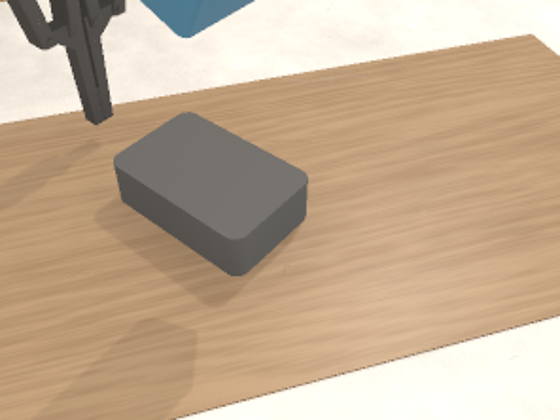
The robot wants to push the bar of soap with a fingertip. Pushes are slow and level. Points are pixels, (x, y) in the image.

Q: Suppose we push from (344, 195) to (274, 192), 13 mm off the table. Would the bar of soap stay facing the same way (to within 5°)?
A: Yes.
